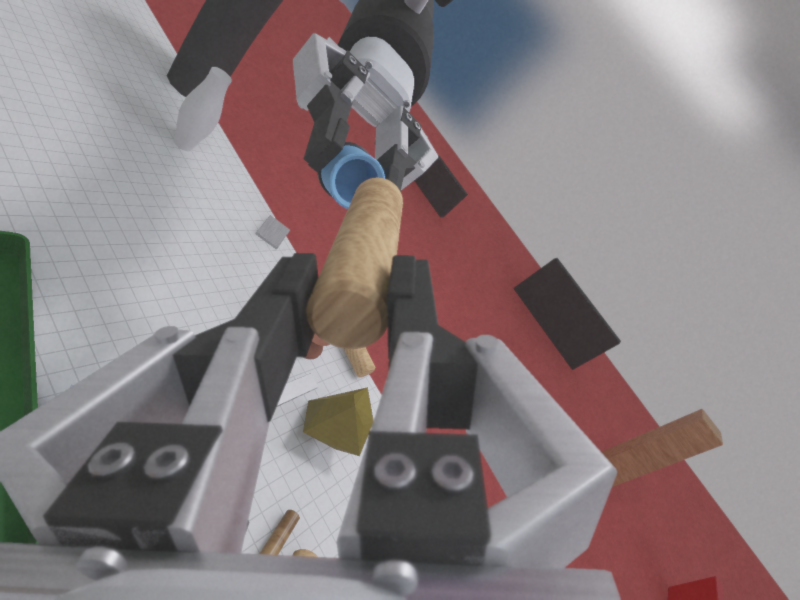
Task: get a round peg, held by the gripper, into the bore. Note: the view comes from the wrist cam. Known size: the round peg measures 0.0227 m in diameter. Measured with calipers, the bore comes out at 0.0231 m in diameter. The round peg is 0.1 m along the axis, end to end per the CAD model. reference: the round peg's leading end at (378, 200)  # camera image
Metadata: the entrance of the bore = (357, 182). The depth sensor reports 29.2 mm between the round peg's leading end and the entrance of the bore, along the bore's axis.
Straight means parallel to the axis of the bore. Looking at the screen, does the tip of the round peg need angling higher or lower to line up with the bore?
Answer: Lower

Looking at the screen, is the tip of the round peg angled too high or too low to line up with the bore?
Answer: Too high

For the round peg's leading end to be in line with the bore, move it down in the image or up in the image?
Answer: up

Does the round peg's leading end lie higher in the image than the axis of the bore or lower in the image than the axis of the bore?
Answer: lower

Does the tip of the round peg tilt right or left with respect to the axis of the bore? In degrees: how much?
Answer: 21.5° right
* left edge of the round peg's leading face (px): (358, 200)
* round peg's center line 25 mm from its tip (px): (373, 220)
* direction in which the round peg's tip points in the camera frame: [0.04, -0.51, 0.86]
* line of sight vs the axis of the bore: 19.0°
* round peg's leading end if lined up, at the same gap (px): (373, 197)
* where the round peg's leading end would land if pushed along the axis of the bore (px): (362, 185)
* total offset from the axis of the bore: 3 mm
